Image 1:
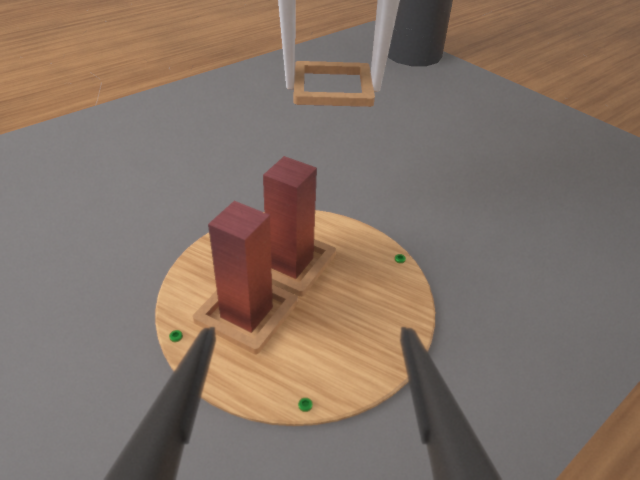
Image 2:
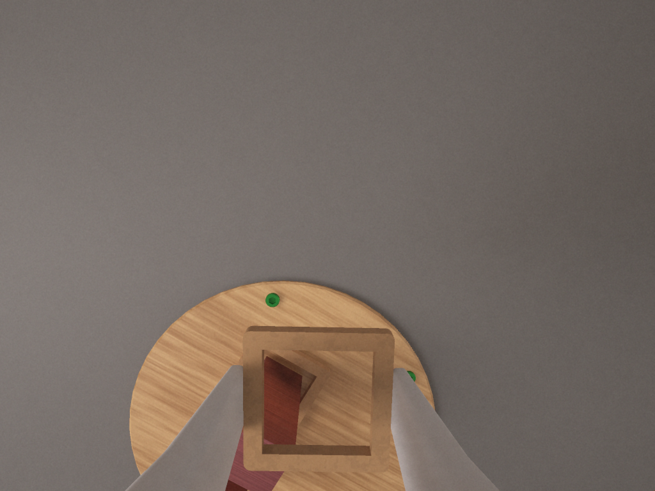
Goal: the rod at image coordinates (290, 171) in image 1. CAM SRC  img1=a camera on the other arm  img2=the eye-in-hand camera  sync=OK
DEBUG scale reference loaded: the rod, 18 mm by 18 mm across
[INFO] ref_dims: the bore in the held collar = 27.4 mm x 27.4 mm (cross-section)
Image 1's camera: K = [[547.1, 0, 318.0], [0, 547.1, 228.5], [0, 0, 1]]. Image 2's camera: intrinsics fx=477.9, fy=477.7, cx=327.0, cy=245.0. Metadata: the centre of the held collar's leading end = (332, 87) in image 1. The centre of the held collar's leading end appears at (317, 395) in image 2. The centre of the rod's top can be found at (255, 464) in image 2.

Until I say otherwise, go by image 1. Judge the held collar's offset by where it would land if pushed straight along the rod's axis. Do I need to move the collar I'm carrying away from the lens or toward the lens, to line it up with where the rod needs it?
I need to move it toward the lens.
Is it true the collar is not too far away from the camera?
No
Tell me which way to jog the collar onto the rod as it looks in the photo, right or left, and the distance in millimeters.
Left, 18.7 millimeters
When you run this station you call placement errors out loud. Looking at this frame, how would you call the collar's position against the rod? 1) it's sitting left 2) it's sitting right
2
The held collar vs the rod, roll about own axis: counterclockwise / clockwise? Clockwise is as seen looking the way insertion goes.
Counterclockwise
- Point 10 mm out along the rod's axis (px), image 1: (290, 152)
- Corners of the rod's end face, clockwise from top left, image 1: (262, 174), (283, 155), (317, 167), (296, 187)
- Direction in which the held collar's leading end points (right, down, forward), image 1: [-0.03, 0.75, 0.66]
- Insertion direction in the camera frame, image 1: [-0.03, 0.75, 0.66]
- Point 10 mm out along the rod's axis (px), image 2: (251, 484)
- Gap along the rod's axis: 2.42 cm
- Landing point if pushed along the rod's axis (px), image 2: (318, 358)
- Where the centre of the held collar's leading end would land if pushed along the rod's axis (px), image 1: (330, 131)
